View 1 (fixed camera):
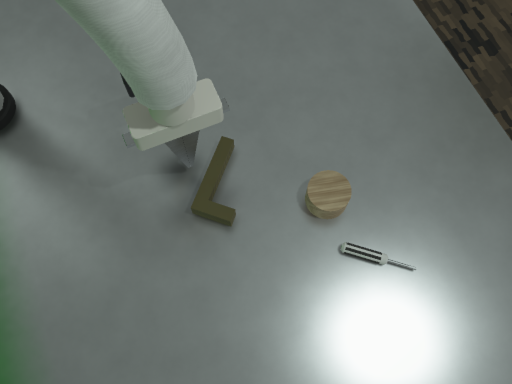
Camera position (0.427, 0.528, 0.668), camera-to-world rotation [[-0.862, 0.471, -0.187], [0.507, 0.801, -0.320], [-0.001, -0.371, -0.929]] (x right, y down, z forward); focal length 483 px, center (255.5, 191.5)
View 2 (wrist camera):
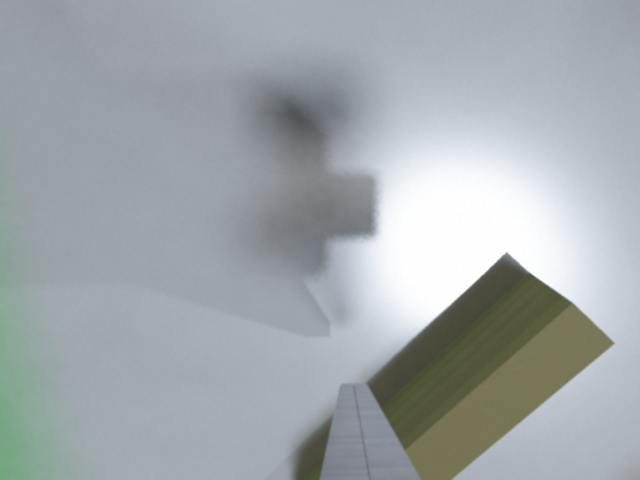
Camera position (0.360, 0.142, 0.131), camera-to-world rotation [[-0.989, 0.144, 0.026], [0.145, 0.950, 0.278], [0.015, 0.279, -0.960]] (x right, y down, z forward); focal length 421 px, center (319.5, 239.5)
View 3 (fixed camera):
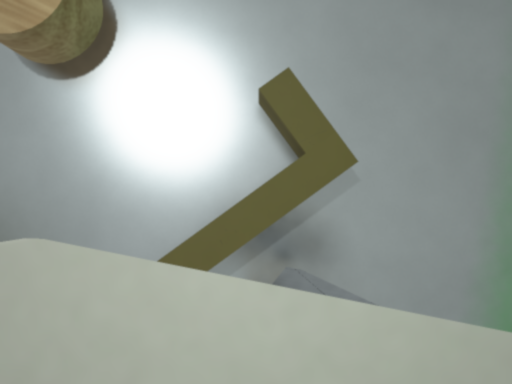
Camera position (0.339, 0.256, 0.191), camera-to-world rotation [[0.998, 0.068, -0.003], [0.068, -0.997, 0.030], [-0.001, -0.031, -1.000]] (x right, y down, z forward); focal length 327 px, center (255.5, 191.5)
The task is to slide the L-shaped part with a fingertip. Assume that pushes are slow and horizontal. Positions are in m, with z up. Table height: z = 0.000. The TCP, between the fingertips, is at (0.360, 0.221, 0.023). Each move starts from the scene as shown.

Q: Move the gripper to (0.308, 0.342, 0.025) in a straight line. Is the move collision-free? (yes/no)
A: no

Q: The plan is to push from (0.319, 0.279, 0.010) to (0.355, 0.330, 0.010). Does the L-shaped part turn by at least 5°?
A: Yes

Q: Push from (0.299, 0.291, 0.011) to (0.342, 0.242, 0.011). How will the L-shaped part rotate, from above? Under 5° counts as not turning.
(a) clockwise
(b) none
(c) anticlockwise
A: c

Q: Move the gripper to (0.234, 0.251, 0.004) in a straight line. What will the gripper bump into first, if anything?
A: The L-shaped part

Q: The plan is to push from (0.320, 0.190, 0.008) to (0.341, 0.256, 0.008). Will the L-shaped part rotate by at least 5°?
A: Yes

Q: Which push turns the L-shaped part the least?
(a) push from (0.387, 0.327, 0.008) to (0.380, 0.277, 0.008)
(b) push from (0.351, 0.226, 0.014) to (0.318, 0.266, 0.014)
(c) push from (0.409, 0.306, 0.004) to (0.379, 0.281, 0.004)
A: (c)
